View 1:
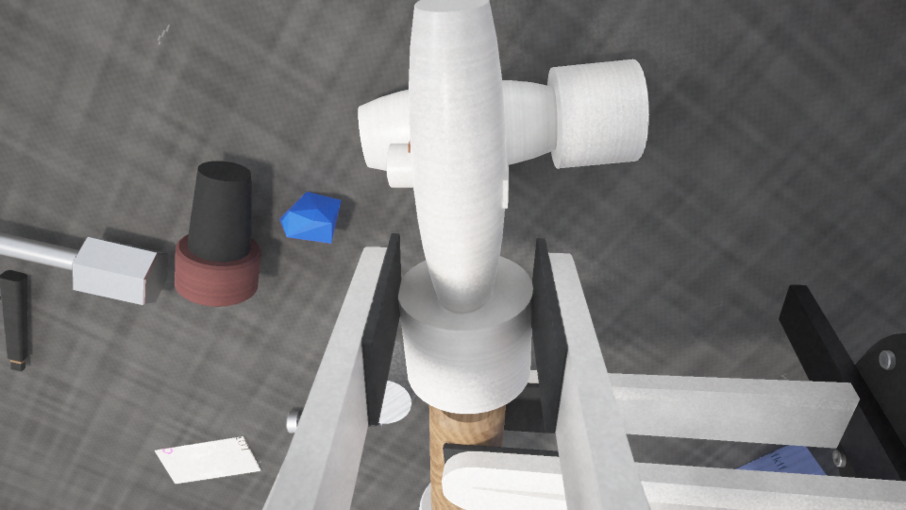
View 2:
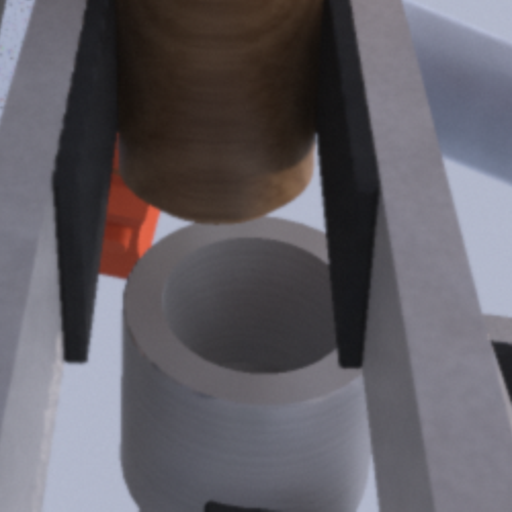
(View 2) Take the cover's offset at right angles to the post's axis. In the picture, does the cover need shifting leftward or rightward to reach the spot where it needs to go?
It needs shifting leftward.
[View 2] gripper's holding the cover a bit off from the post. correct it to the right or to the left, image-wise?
to the left
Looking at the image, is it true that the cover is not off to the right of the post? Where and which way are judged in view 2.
No
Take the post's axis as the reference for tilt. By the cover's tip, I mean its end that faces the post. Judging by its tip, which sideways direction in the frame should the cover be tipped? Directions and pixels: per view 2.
Left
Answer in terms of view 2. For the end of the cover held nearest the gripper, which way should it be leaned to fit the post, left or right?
right
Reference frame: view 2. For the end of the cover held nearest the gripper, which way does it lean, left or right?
left
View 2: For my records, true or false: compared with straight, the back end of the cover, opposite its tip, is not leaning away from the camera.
False
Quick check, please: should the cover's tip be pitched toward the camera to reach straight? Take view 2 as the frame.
No
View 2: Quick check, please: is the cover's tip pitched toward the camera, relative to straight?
Yes
